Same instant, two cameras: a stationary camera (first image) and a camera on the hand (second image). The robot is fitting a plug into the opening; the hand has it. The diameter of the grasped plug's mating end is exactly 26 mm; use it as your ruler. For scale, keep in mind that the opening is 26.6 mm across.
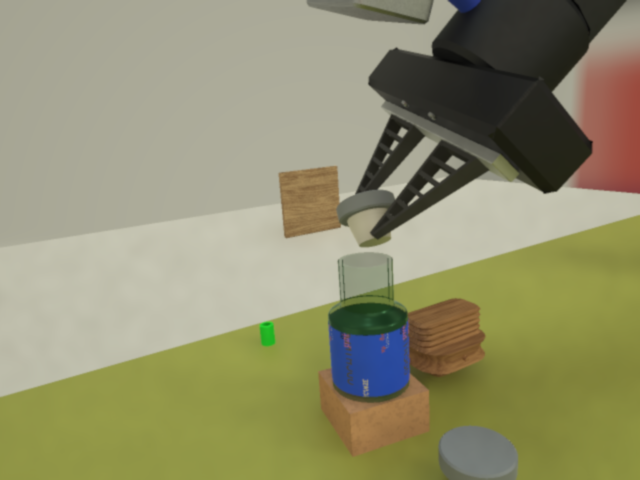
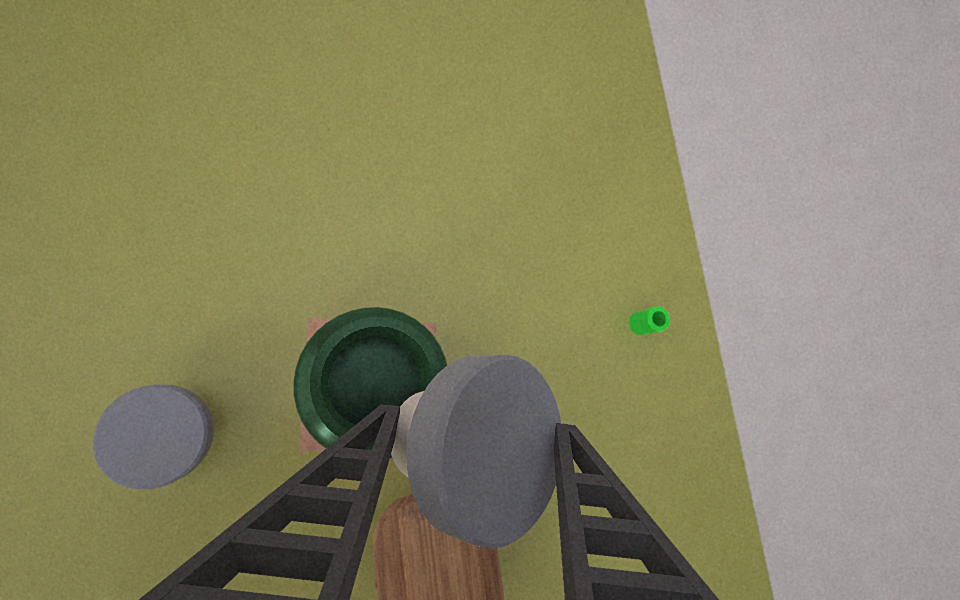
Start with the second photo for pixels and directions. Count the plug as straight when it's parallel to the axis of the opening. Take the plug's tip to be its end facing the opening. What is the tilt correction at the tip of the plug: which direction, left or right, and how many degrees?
Right, 31°
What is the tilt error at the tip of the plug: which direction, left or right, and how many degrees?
Left, 31°
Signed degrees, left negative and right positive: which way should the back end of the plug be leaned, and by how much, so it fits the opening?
-31°
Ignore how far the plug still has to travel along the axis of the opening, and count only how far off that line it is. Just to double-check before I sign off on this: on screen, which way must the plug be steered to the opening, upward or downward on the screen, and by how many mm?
Upward, 13 mm
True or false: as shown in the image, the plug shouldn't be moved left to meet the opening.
False
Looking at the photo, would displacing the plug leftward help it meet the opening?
Yes
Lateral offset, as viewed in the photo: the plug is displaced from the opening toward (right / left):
Right
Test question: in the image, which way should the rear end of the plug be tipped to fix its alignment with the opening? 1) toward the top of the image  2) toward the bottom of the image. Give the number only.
1
